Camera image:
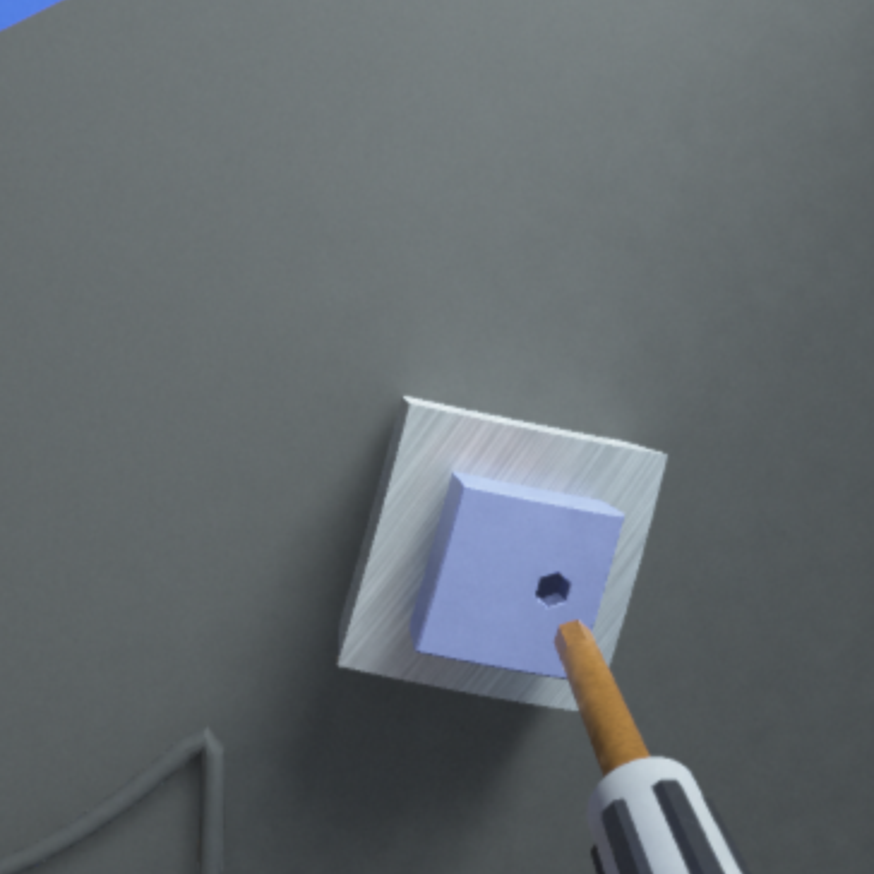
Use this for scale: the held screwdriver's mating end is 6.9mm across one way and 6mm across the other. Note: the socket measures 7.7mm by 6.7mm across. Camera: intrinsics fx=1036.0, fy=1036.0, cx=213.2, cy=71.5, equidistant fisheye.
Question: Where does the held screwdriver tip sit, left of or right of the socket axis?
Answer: Left
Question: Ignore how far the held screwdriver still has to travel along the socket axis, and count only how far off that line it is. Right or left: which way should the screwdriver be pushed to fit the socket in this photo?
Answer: It should be pushed to the right.
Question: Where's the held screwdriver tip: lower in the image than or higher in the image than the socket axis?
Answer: Lower
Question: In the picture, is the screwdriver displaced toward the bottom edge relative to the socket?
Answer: Yes
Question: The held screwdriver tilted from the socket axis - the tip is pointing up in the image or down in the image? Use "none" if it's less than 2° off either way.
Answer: Up
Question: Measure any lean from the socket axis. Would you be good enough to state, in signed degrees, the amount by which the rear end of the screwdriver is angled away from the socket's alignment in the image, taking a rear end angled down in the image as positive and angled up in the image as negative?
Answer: +8°
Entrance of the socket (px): (552, 590)
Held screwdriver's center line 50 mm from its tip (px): (628, 771)
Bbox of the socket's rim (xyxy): [535, 573, 570, 607]
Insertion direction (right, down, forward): [0.13, 0.26, 0.96]
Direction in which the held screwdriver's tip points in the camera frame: [0.16, 0.13, 0.98]
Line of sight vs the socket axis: 18°
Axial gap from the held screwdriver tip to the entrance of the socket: 0.0239 m
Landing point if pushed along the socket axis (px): (547, 604)
